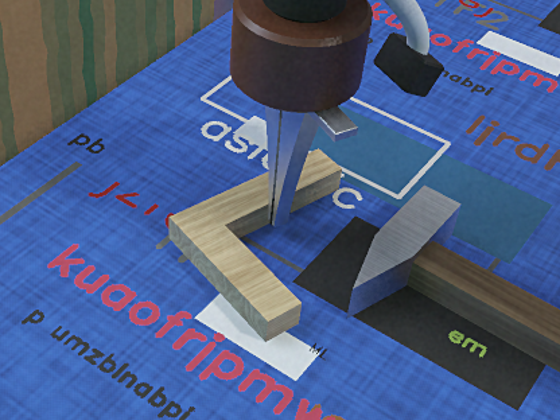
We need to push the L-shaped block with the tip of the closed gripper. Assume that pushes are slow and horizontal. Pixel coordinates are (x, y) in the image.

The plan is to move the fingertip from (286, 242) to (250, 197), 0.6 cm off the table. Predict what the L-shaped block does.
It slides, and turns counterclockwise by about 10° (seen from above).
